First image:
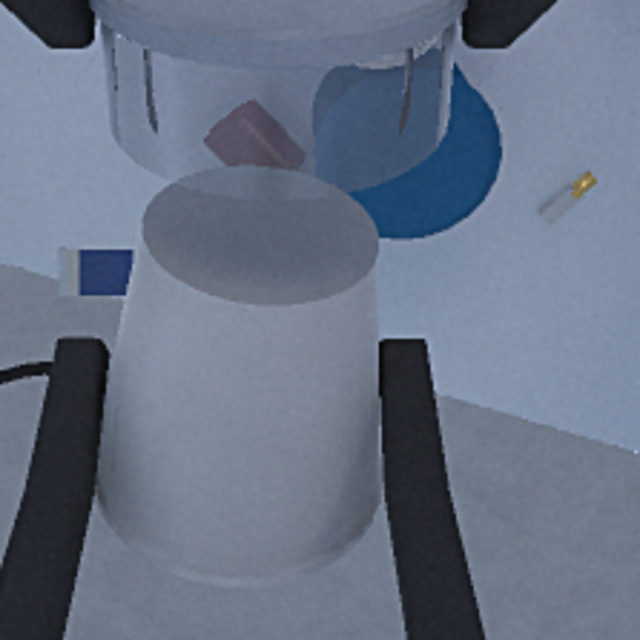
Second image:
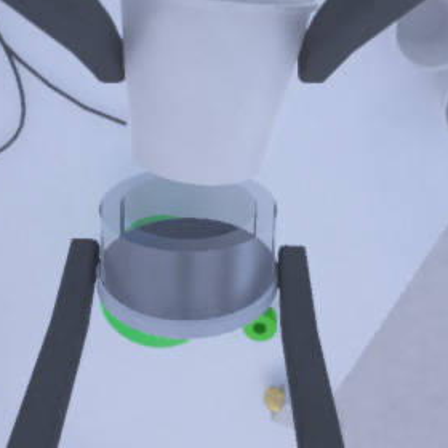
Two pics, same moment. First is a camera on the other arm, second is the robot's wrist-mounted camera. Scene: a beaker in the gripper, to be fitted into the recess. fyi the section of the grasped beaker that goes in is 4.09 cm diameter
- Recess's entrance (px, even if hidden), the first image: (278, 103)
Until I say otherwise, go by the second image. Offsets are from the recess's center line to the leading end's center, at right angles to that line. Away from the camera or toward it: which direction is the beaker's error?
Toward the camera.
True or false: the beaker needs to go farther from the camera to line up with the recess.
True
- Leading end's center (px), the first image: (261, 227)
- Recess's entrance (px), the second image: (188, 202)
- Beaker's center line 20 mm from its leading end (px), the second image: (204, 90)
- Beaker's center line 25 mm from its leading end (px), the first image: (249, 343)
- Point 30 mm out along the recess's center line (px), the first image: (278, 246)
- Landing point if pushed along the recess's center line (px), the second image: (196, 214)
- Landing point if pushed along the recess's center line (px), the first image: (260, 125)
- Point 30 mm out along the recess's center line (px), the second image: (189, 114)
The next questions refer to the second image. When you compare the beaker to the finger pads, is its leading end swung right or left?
Left
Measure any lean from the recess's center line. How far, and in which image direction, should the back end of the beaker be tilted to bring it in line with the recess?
5° to the left
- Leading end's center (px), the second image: (197, 152)
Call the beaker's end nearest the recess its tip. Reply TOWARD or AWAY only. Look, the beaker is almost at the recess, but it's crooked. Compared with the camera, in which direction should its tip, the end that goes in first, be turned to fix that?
TOWARD
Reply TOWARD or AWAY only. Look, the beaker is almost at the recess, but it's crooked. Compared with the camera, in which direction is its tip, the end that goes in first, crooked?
AWAY
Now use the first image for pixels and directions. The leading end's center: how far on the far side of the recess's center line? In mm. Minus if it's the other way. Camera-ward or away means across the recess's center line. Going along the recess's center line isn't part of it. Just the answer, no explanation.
-7.3
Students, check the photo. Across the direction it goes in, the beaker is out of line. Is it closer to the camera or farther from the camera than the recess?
Closer
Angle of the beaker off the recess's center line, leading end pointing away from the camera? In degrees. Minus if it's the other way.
2
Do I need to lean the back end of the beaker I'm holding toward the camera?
No.
